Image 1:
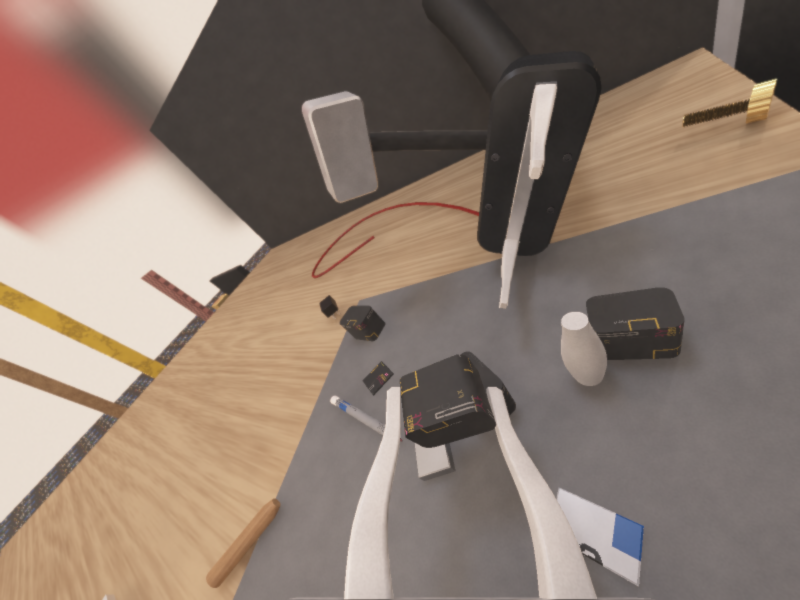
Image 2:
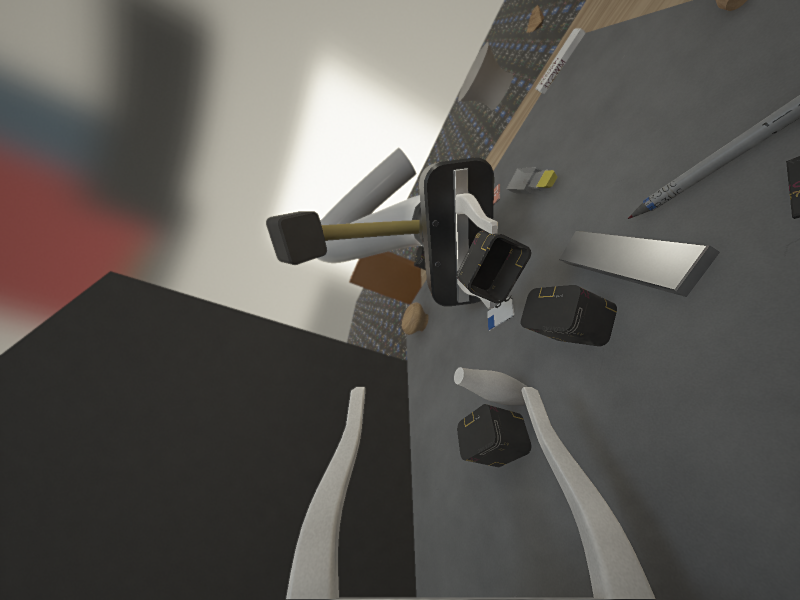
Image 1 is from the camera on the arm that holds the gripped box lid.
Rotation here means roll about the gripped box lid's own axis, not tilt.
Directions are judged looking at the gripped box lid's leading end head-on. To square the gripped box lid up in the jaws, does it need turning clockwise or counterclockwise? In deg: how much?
counterclockwise, 31°
